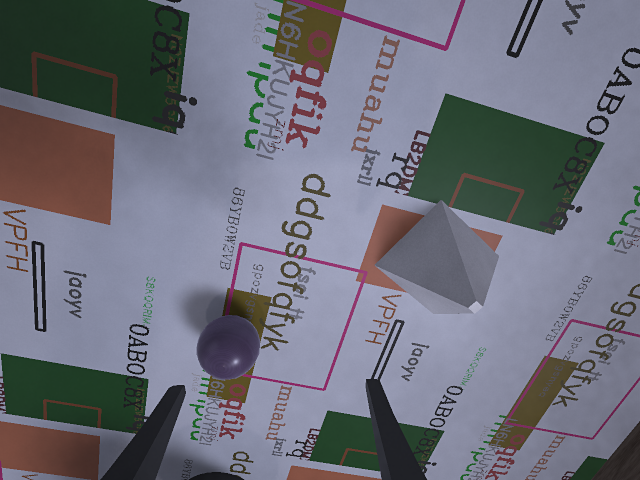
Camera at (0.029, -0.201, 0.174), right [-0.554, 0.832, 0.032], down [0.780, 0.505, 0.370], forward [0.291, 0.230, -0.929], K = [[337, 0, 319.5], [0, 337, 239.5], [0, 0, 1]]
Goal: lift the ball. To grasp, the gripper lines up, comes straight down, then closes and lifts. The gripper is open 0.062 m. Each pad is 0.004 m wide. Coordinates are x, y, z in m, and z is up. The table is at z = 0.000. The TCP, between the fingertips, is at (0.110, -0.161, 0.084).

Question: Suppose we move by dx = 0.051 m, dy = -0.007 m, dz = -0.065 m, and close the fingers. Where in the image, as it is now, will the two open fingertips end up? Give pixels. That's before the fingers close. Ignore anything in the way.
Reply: (173, 352) and (283, 349)

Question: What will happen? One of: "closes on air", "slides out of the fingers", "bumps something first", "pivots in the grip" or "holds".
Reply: holds

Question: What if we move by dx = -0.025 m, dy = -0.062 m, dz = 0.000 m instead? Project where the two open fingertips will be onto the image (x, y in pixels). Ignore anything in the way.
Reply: (19, 239) and (243, 234)

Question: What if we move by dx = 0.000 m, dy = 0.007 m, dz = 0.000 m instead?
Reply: (204, 397) and (381, 391)

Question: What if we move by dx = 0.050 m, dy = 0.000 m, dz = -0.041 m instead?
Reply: (169, 390) and (294, 386)

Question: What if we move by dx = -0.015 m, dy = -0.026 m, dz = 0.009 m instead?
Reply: (114, 342) and (329, 336)

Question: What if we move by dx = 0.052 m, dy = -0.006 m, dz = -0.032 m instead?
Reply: (148, 402) and (280, 398)

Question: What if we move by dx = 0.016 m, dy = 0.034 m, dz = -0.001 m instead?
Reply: (250, 451) and (412, 445)

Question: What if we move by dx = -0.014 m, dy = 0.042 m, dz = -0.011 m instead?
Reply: (309, 385) and (467, 380)
